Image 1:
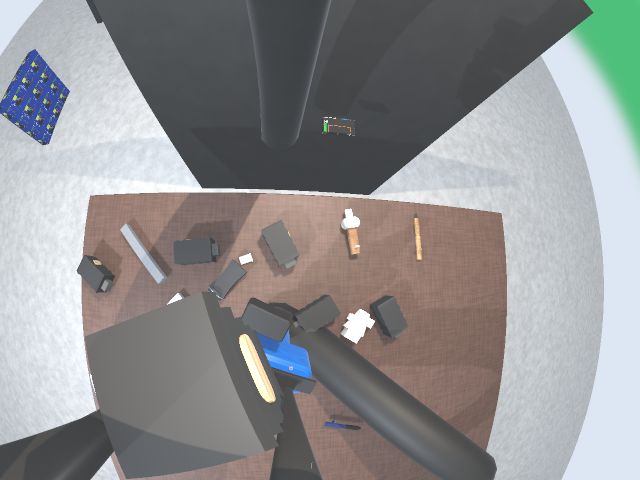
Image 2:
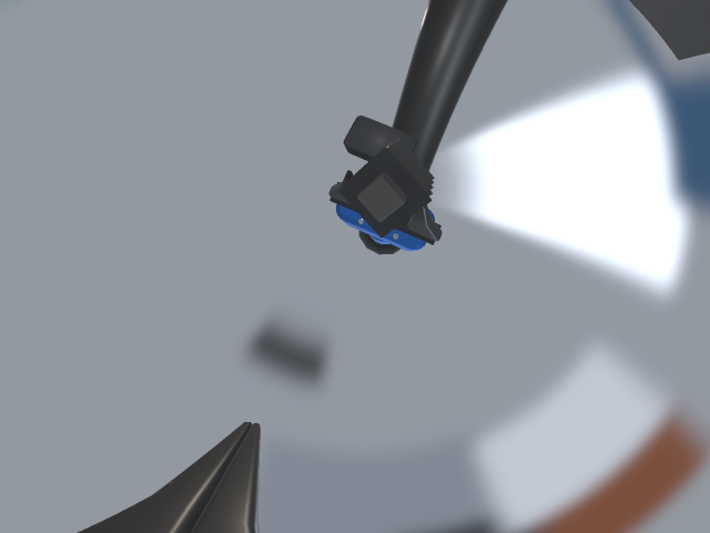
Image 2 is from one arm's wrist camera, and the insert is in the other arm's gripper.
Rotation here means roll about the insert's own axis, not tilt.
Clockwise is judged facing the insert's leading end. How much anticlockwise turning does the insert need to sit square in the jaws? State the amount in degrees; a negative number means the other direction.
28
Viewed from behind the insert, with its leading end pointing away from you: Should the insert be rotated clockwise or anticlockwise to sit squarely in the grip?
Clockwise
